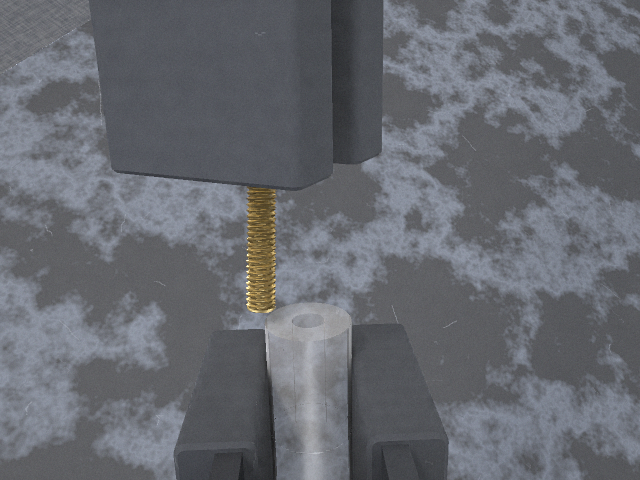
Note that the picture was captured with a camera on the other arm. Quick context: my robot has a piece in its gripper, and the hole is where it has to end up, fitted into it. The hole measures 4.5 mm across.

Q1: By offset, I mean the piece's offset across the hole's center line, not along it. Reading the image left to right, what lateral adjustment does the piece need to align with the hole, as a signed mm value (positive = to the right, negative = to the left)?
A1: +6.3 mm

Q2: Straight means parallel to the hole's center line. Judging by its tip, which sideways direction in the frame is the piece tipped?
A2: Left

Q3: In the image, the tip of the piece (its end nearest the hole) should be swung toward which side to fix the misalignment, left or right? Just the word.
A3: right

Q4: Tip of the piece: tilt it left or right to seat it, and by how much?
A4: Right by 3.1°

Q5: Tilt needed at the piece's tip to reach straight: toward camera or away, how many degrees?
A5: Away, 5.7°

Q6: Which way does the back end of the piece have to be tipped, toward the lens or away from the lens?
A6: Toward the lens
